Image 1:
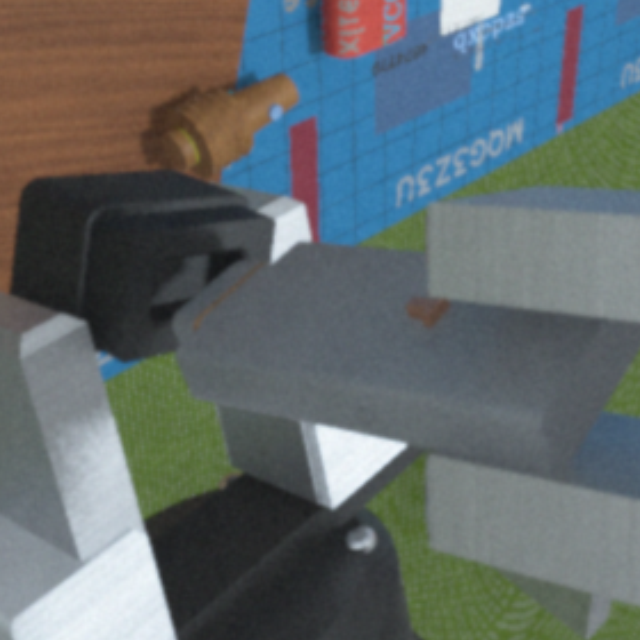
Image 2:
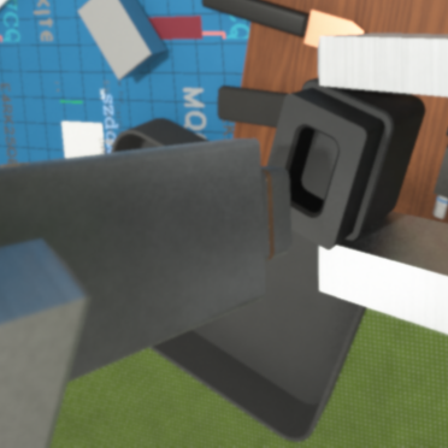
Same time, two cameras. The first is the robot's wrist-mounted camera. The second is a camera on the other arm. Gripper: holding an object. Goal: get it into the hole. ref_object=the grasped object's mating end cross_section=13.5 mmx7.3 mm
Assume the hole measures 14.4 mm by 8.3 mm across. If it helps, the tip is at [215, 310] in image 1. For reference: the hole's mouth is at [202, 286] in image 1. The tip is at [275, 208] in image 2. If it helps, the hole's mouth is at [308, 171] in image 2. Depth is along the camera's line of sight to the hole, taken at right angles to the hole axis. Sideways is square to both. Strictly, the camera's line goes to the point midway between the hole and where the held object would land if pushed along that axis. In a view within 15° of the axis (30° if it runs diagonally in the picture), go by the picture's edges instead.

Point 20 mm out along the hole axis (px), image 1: [304, 333]
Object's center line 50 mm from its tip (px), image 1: [559, 361]
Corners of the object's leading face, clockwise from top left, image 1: [169, 318], [240, 258], [258, 302], [189, 364]
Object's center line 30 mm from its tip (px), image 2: [100, 254]
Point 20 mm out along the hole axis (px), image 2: [234, 209]
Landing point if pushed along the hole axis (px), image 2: [302, 192]
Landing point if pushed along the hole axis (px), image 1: [175, 291]
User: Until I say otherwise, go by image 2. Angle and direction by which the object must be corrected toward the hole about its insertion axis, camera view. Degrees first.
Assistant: 26.6° clockwise
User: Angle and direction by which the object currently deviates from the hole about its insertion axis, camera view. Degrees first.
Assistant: 26.6° counterclockwise
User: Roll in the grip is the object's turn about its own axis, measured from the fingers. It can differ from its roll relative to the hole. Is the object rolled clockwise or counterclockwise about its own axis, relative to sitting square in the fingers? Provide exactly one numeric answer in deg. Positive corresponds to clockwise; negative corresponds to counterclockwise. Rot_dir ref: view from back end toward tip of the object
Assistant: -26.6
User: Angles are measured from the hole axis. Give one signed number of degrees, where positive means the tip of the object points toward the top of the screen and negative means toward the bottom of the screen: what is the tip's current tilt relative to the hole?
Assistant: -10.5
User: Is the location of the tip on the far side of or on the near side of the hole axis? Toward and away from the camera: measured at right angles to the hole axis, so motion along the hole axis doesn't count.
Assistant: Far side
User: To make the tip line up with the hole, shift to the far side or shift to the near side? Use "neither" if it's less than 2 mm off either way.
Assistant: Near side
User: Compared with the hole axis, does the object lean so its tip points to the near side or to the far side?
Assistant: Near side
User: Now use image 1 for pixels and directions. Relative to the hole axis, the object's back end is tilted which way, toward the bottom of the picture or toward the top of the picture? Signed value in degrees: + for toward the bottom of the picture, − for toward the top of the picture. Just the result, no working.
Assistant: -11.3
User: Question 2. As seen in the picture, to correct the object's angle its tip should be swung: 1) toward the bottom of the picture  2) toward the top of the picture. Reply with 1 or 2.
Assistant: 2
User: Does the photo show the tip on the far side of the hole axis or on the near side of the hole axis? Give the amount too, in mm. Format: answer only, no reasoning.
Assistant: Near side, 4 mm
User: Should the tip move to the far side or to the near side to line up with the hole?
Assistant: Far side
